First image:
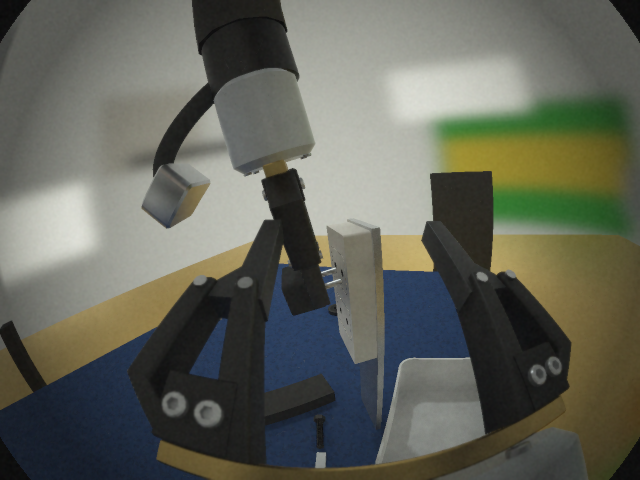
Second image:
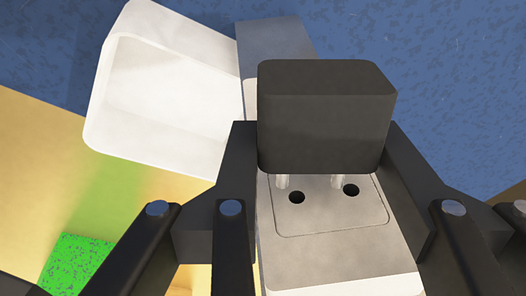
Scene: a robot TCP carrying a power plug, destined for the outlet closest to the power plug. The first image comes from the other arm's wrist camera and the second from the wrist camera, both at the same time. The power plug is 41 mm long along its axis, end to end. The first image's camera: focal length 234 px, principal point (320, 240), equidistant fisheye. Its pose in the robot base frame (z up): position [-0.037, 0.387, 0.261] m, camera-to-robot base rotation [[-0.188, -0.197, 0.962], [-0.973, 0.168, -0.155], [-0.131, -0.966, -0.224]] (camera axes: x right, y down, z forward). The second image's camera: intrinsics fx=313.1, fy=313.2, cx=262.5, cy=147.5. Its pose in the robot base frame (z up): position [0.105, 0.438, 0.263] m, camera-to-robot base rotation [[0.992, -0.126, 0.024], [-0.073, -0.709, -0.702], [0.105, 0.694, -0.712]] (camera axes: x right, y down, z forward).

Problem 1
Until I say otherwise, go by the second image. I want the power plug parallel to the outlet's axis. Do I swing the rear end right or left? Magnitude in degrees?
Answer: 2 degrees left
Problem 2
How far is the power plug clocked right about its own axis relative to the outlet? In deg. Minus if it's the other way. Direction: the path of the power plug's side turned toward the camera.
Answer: -6
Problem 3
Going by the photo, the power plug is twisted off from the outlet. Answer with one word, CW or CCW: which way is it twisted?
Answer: CW
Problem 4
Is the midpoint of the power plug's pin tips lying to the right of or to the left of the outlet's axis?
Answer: left
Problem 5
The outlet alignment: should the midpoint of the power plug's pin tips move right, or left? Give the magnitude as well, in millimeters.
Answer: 5 mm right
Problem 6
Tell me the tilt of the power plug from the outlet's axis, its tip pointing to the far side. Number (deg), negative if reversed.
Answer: -10
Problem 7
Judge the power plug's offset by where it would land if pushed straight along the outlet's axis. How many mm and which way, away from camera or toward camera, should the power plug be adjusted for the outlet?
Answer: 2 mm toward the camera.
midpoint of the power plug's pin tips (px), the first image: (339, 275)
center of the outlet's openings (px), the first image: (338, 269)
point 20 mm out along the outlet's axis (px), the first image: (312, 274)
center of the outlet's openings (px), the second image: (324, 193)
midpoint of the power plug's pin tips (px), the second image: (309, 185)
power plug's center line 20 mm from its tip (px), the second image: (314, 138)
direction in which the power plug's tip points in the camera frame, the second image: [0.00, 0.81, 0.58]
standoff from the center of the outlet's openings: 1 mm
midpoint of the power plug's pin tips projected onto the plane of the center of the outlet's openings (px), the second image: (309, 187)
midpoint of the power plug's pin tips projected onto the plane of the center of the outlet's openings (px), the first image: (340, 274)
